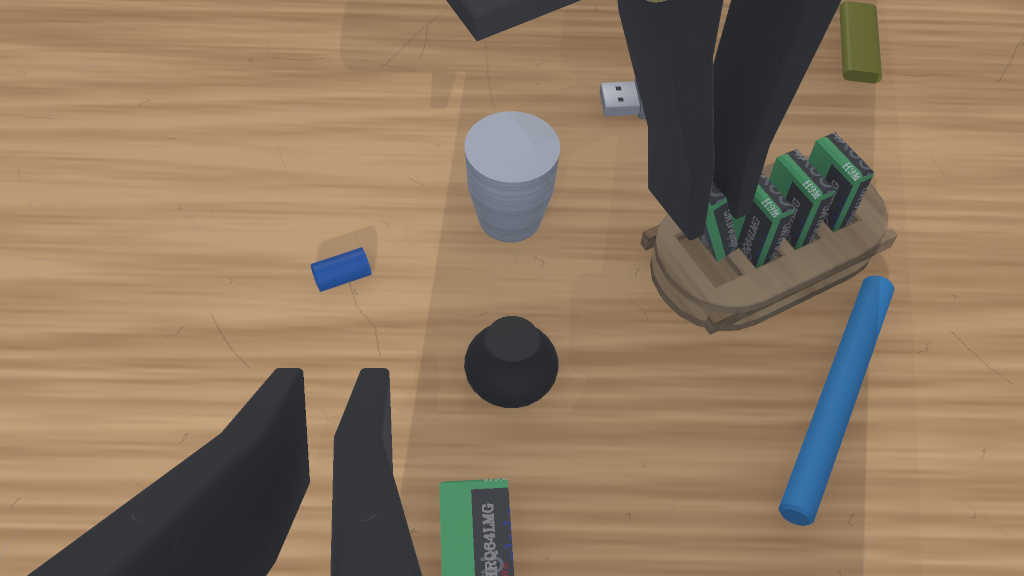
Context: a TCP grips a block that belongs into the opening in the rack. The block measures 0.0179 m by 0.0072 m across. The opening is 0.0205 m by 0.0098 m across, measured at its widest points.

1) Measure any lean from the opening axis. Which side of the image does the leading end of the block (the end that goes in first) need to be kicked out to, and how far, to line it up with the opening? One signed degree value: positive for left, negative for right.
15°
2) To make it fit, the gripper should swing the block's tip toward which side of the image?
Left
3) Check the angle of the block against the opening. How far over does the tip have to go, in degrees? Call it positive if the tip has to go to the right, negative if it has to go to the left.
-15°
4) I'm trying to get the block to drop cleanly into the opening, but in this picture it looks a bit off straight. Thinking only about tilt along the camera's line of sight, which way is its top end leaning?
Toward the camera
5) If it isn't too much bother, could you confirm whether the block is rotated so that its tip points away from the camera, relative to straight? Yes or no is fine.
Yes
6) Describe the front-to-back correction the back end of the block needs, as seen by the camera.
Leaning away from the camera
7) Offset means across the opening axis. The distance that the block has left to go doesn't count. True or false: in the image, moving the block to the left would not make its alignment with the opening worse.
False
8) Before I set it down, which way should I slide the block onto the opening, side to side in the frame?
Right
